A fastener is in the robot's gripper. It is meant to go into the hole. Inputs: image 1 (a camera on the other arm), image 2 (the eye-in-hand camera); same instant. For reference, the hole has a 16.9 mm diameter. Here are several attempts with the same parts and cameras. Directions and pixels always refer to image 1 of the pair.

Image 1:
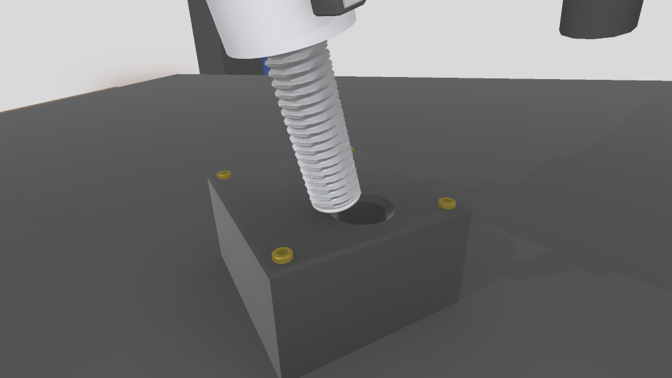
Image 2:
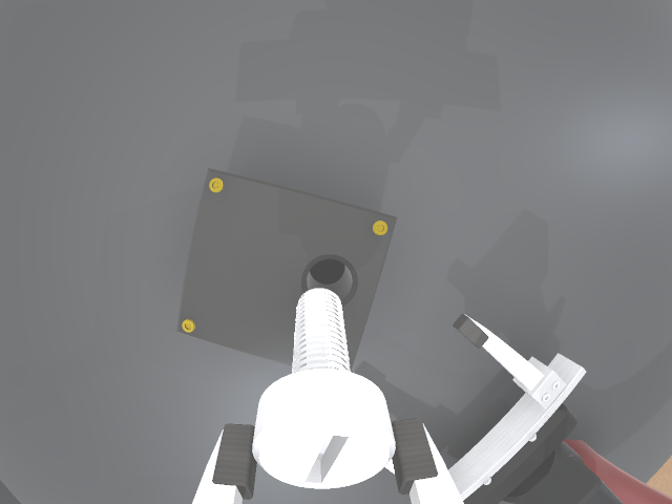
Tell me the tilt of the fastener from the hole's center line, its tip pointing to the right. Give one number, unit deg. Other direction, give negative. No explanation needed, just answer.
11
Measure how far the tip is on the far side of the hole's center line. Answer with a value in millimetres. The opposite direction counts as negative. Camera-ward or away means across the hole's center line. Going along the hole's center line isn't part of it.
-3
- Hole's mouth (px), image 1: (361, 207)
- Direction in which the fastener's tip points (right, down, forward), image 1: [0.21, 0.79, 0.58]

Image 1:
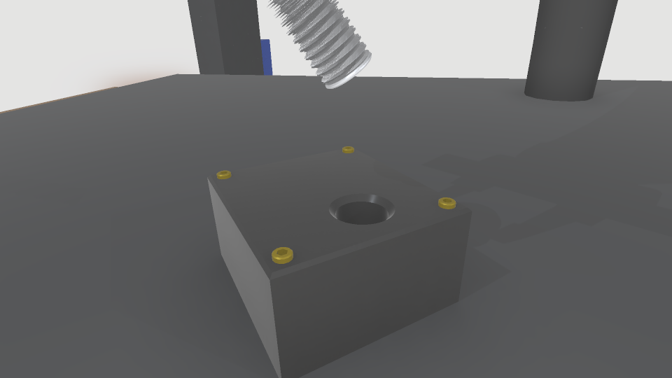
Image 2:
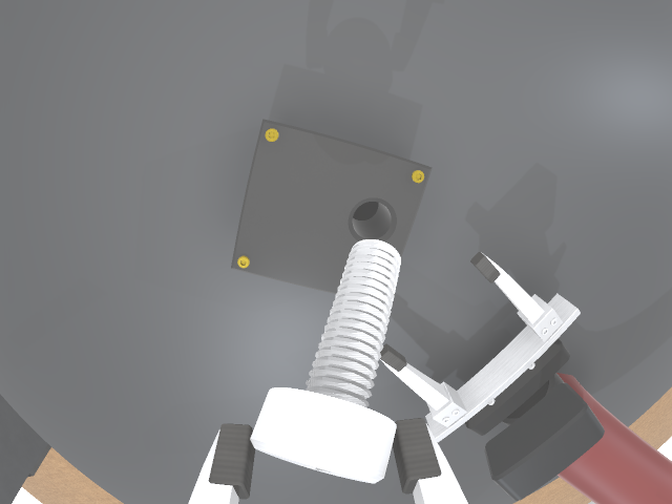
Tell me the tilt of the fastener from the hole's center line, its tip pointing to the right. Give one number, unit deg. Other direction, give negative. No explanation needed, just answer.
34
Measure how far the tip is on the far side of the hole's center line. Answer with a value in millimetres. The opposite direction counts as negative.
4
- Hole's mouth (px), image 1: (361, 207)
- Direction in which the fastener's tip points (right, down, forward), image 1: [0.58, 0.69, 0.44]

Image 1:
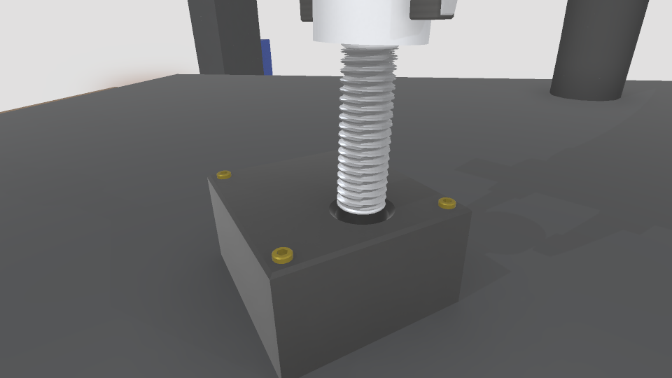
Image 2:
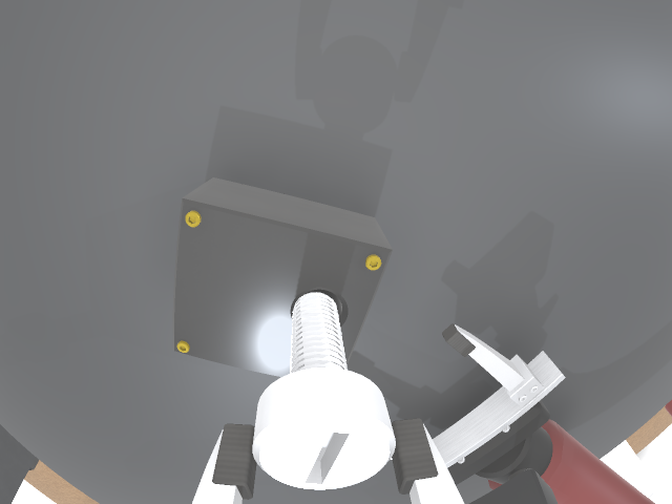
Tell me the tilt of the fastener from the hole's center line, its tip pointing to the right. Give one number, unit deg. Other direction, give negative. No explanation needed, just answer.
-2
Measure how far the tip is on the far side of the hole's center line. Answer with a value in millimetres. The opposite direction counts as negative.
2
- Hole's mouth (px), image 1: (361, 207)
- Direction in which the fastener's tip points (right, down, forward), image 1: [-0.02, 0.91, 0.42]
